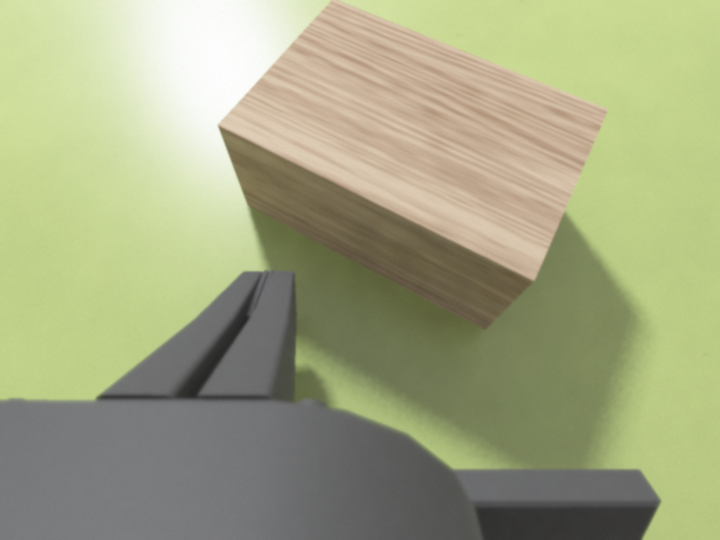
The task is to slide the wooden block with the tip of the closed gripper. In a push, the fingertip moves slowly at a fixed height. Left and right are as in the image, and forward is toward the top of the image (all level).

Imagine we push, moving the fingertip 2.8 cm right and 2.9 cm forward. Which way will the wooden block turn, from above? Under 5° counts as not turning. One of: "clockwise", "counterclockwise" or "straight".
straight
